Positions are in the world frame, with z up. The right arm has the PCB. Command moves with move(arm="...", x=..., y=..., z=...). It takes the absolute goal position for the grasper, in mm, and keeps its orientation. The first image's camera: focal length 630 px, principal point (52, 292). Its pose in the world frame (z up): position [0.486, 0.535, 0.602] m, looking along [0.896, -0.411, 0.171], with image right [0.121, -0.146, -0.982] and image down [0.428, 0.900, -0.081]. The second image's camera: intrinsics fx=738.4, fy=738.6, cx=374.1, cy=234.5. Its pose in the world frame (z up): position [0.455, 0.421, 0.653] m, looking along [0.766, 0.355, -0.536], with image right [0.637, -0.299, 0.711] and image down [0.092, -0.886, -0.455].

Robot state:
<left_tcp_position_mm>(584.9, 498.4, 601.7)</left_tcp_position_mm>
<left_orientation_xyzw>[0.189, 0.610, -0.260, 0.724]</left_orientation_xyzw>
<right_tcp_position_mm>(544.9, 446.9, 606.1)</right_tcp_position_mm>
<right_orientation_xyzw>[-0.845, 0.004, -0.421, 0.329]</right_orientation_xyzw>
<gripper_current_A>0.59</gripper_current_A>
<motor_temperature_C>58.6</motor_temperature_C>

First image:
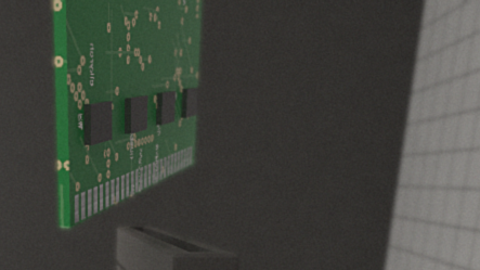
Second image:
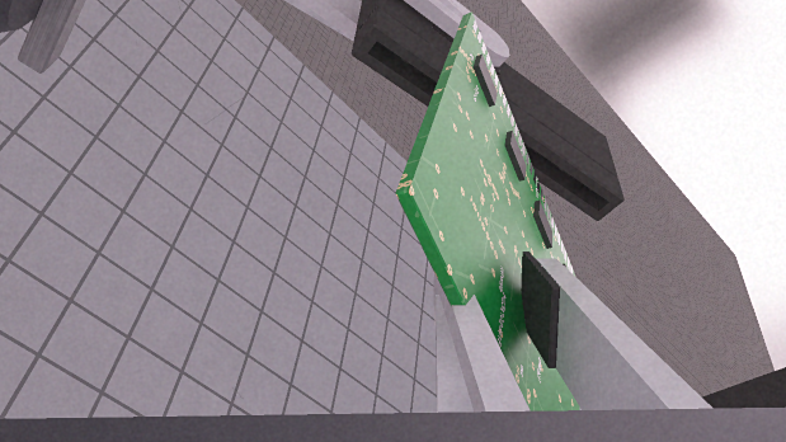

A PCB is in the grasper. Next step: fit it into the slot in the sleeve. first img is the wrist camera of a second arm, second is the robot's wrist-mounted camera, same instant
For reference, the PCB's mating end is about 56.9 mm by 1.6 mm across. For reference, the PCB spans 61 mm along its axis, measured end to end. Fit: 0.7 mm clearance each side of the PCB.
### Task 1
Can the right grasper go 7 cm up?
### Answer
move(arm="right", x=544.9, y=446.9, z=676.1)
